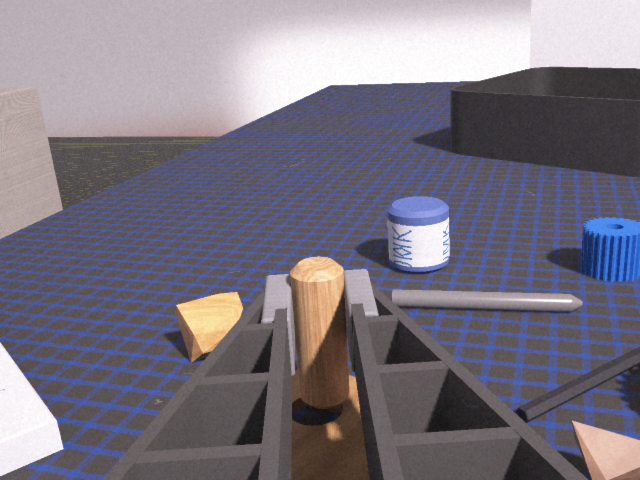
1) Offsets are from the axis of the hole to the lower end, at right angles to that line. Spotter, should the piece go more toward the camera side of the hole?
Yes
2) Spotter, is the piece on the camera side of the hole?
No
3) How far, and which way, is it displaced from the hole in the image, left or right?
2.7 mm right
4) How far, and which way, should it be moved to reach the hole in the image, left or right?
2.7 mm left
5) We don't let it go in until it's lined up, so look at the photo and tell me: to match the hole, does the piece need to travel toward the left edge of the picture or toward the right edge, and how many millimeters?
Toward the left edge, 2.7 mm
